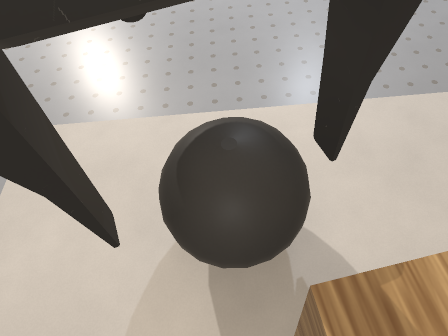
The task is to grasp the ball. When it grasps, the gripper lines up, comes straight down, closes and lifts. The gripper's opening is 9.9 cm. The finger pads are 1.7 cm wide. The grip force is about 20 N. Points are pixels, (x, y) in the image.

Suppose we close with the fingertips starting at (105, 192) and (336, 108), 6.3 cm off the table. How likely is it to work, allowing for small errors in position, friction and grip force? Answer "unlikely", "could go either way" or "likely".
unlikely
